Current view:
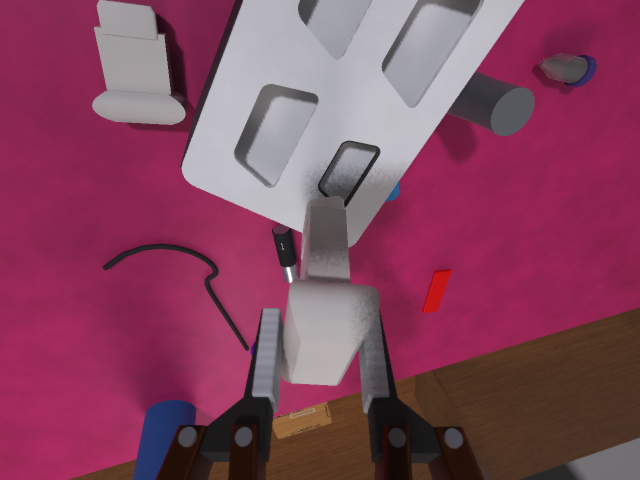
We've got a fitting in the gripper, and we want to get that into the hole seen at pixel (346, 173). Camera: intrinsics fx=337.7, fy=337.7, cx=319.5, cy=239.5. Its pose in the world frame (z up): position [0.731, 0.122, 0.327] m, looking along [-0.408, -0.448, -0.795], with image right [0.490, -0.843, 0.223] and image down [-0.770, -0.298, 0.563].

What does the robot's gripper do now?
Swing the fitting's tail end 11° to the right and 15° nearer to the camera, pivoting on its tip. Turn it 22° clockwise, as seen from its tail end. Shift the fitting 17.9 mm to the right and 13.0 mm nearer to the camera. Then slide it straight in.
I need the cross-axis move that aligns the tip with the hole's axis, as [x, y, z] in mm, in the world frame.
[22.0, -2.3, 0.3]
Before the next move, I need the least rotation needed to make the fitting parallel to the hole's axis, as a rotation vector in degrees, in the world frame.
[-3, 18, -3]
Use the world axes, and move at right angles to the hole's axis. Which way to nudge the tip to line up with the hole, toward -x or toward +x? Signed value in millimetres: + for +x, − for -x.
+22.0
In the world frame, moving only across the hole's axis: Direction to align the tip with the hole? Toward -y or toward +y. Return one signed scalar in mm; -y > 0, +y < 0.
+2.3
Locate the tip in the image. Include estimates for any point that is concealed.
(321, 217)
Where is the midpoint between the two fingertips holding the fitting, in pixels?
(320, 320)
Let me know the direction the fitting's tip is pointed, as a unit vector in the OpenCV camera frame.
[0.01, -0.75, 0.66]
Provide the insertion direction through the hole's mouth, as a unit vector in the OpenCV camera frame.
[-0.10, -0.52, 0.85]
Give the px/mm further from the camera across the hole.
2.0
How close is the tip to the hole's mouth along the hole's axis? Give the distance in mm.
9.4 mm
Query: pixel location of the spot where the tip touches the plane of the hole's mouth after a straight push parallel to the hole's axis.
(319, 208)
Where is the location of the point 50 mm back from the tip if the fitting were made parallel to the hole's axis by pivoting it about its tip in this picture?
(336, 283)
